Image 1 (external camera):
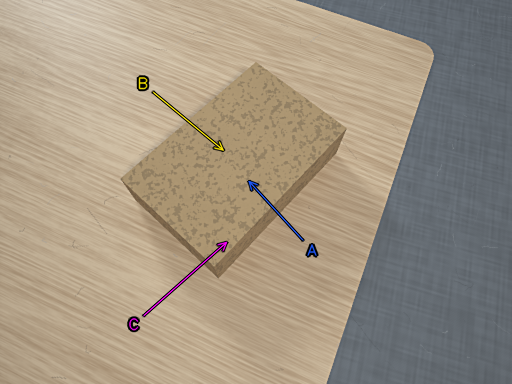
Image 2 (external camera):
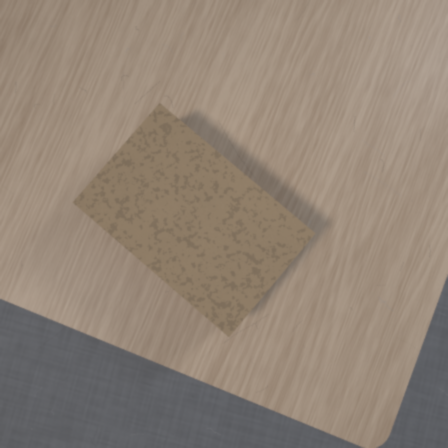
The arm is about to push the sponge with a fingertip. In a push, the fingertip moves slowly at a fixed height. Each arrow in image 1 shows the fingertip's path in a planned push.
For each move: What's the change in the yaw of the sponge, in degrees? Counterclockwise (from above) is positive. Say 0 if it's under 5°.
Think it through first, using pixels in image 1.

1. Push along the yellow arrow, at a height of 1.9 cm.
Center of mass: (238, 165)
Path: (153, 92) to (222, 149)
Looking along the push, its line passes 0.1 cm right of the center of mass.
That leaves almost no lever to turn it.
Answer: 0
